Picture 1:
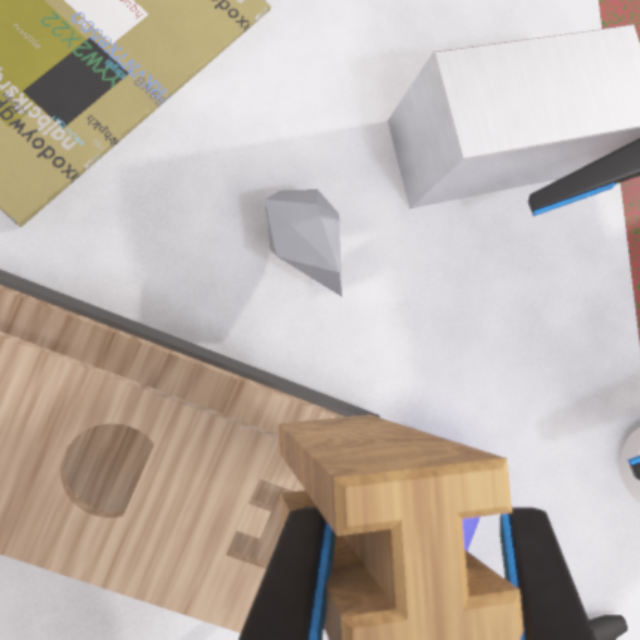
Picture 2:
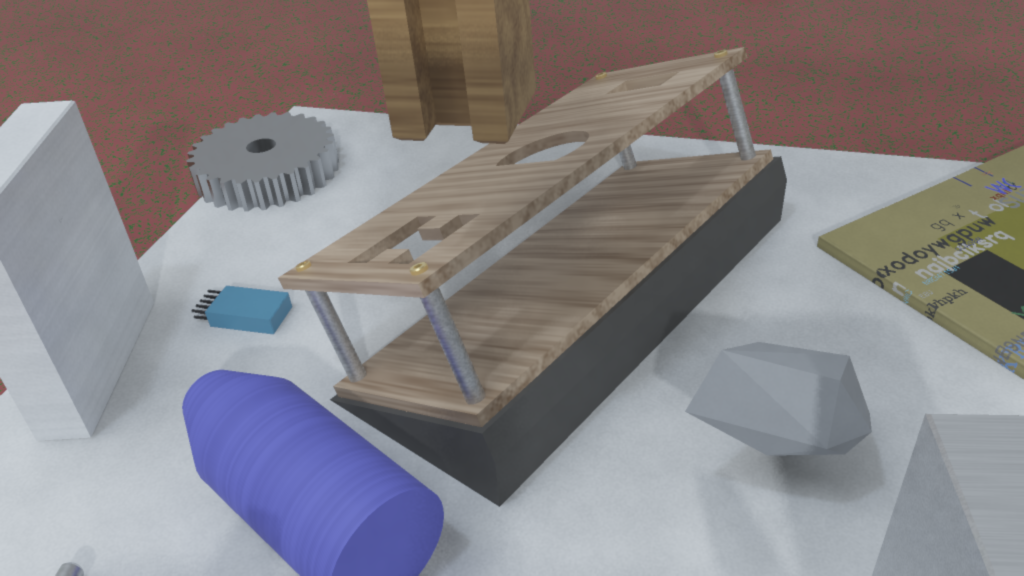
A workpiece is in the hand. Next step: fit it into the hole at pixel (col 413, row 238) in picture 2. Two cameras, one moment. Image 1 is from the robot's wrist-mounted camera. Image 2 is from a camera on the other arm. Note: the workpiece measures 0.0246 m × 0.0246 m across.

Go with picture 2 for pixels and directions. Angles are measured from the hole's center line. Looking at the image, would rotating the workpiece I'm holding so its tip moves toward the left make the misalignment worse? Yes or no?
Yes
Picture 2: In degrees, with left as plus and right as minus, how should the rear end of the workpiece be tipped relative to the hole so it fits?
+11.9°
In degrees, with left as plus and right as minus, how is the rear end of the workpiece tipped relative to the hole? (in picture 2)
-11.9°
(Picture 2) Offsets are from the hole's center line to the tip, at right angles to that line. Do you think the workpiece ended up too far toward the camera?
Yes
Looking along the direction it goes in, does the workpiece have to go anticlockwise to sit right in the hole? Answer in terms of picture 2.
No
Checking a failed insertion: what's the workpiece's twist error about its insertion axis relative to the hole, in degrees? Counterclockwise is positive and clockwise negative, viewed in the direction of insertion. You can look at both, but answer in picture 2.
25.0°
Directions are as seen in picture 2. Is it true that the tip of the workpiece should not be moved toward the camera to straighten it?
No
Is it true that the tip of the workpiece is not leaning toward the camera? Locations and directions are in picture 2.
Yes
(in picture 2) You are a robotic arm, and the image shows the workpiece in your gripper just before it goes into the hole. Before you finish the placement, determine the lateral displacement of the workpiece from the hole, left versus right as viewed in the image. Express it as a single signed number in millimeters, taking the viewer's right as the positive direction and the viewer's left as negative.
+22.2 mm
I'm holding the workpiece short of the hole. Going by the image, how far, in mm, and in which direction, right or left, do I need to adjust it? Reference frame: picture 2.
22.2 mm, left
